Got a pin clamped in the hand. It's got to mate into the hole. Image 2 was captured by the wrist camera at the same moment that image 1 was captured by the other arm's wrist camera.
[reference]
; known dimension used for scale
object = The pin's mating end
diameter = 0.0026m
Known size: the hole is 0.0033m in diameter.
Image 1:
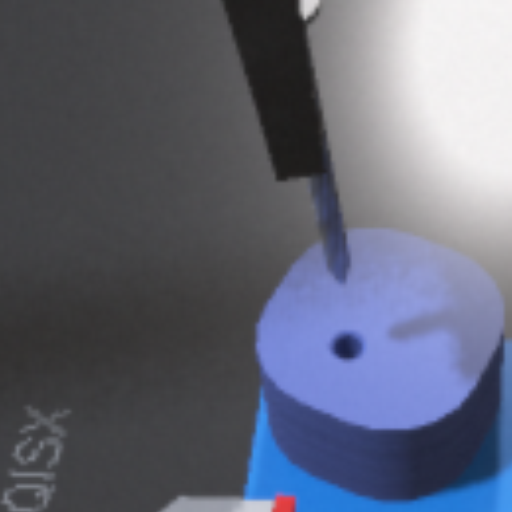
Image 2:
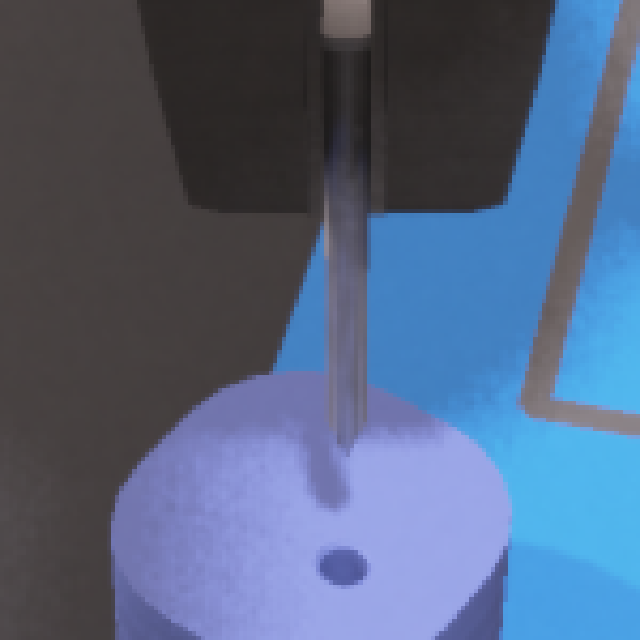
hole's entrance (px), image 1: (347, 345)
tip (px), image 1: (342, 284)
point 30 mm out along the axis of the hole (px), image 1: (333, 168)
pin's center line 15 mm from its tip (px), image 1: (324, 193)
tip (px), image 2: (346, 454)
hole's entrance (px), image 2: (344, 563)
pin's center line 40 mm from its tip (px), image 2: (346, 16)
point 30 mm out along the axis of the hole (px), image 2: (351, 250)
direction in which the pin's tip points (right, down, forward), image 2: [0.00, 0.67, 0.74]
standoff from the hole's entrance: 11 mm
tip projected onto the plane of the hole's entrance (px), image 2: (344, 563)
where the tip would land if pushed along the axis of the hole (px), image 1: (347, 345)
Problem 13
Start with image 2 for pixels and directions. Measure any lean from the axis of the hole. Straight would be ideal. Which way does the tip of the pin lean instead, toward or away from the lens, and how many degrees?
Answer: Away from the lens, 4°
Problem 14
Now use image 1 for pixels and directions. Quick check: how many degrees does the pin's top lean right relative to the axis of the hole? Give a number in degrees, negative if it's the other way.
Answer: -4
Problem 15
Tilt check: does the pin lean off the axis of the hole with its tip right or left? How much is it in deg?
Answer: right, 4 deg
